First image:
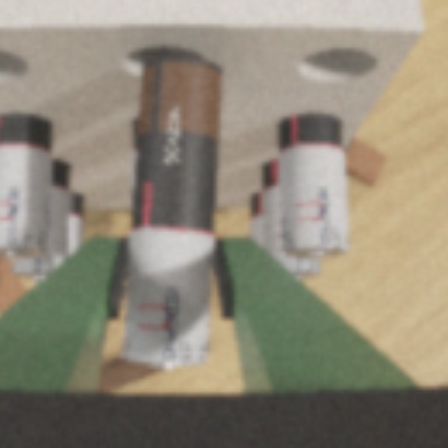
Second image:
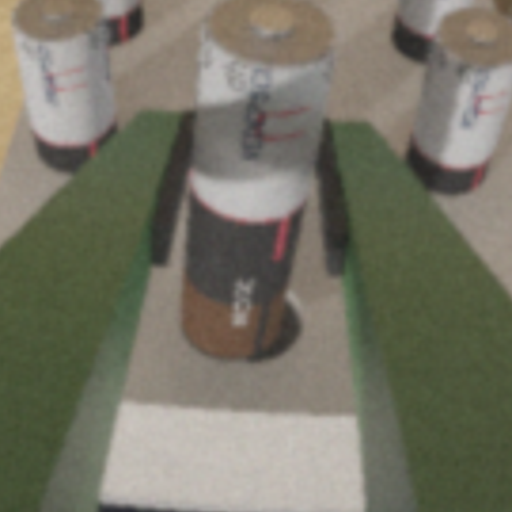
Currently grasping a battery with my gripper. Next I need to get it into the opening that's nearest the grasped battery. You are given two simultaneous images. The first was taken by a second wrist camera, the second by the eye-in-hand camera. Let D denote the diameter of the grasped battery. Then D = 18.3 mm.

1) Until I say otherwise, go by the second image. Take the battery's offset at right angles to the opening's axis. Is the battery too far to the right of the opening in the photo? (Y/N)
N

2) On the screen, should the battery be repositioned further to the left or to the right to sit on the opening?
It should be repositioned further to the right.

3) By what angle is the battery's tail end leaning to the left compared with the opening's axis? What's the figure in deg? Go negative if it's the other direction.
-4

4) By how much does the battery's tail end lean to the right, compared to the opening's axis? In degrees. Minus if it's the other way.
4

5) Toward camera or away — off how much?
2 mm toward the camera.

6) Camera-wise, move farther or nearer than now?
Farther

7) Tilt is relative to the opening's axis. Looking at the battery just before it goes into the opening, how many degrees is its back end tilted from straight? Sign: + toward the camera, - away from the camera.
-6°

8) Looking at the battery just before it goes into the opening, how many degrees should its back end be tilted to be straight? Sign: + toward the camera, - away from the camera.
+6°

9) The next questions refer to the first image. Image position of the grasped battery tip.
[182, 67]

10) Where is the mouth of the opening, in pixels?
[163, 63]

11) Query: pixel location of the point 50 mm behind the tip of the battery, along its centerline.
[168, 291]

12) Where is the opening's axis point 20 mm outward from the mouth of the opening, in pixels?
[163, 146]

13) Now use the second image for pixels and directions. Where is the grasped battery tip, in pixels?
[229, 321]

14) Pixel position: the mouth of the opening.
[253, 318]

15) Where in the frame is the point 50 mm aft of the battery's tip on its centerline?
[259, 113]

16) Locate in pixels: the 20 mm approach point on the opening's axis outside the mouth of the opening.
[257, 258]

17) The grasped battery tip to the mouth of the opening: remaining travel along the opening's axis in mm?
2 mm

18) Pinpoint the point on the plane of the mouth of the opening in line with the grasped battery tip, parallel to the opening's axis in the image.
[229, 327]

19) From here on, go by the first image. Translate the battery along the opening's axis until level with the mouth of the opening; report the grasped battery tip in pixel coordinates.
[182, 59]

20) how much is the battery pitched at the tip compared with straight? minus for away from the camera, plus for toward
+6°

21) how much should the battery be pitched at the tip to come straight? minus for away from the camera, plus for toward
-6°

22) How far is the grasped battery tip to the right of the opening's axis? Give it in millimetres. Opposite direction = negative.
4

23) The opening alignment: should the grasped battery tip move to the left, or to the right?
Left
